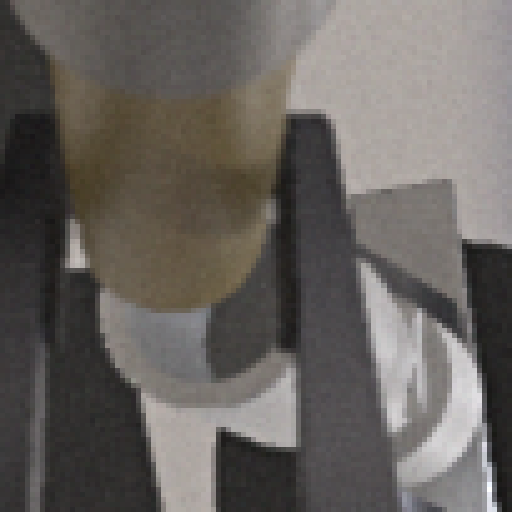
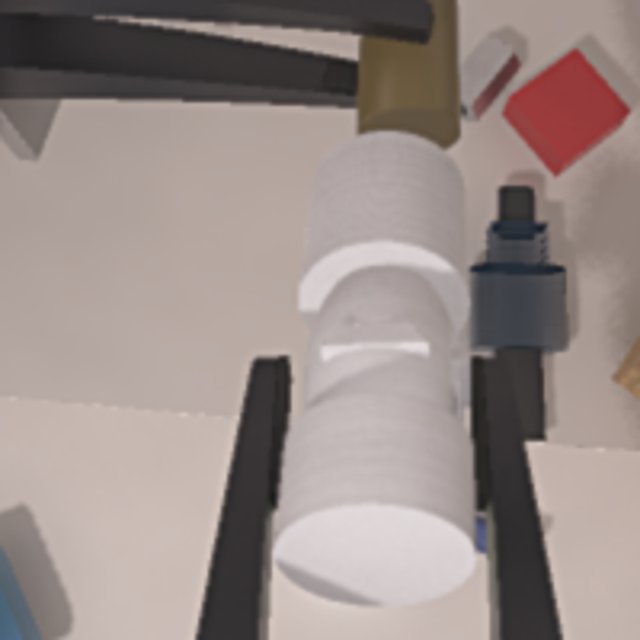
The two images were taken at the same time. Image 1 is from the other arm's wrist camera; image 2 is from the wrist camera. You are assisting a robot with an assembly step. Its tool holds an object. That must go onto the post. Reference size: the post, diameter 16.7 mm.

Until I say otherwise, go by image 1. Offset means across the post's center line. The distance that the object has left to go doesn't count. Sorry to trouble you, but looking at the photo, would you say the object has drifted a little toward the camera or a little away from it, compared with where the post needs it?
toward

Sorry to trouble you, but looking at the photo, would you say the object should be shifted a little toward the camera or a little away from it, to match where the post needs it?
away

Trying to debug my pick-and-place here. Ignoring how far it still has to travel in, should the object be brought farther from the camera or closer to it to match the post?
Farther

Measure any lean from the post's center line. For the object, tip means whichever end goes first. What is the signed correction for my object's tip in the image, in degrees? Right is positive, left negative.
23.8°

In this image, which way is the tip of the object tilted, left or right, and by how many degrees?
Left, 23.8 degrees

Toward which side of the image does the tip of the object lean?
Left

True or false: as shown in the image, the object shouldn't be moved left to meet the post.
False

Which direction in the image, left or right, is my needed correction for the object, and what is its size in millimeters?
Left, 3.8 mm

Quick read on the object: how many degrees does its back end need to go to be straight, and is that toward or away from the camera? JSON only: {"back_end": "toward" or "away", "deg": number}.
{"back_end": "toward", "deg": 2.5}

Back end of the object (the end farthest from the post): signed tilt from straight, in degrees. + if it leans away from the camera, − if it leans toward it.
2.5°

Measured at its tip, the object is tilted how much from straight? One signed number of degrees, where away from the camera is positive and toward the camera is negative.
-2.5°
